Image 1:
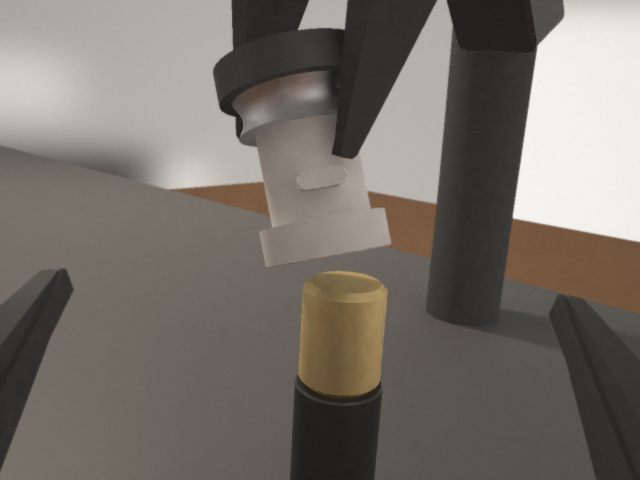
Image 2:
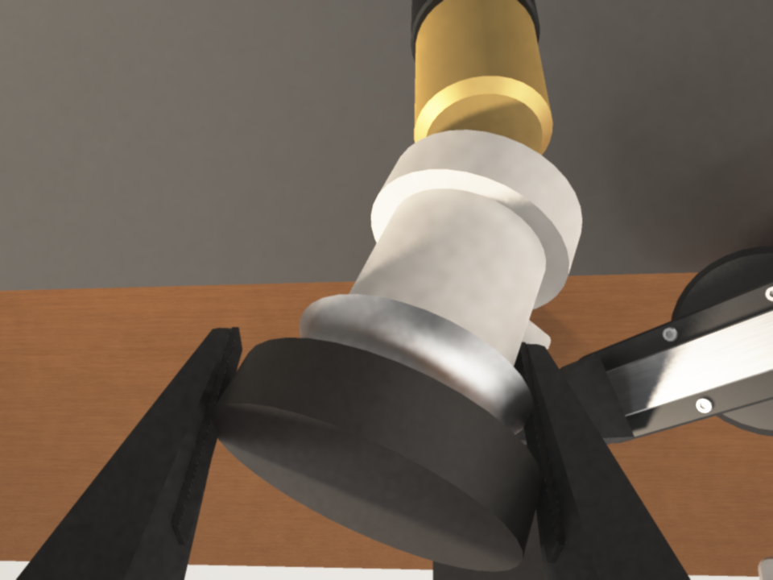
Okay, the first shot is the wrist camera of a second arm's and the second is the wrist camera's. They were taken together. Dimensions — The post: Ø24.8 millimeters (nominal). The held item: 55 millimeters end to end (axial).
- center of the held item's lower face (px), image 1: [328, 256]
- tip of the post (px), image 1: [345, 281]
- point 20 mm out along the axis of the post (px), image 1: [350, 214]
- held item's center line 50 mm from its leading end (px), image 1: [295, 80]
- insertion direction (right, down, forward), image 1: [-0.06, 0.97, 0.24]
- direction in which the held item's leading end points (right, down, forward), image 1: [0.19, 0.98, -0.02]
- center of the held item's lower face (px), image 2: [482, 209]
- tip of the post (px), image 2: [483, 142]
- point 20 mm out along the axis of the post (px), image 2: [490, 226]
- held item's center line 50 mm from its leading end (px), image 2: [373, 459]
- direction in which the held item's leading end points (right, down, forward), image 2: [0.38, -0.76, 0.53]
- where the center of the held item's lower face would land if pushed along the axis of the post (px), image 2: [479, 175]
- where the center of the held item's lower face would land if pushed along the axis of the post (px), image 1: [326, 286]
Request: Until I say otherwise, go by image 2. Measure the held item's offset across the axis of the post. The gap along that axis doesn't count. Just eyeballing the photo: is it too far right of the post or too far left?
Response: It's too far left.
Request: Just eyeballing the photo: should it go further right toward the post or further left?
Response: It should go further right.
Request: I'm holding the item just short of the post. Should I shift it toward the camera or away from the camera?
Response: I should shift it toward the camera.
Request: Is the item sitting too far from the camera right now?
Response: Yes
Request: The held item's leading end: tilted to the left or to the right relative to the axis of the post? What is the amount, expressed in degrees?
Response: right, 20°
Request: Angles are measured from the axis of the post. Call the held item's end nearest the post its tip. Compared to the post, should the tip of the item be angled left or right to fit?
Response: Left.
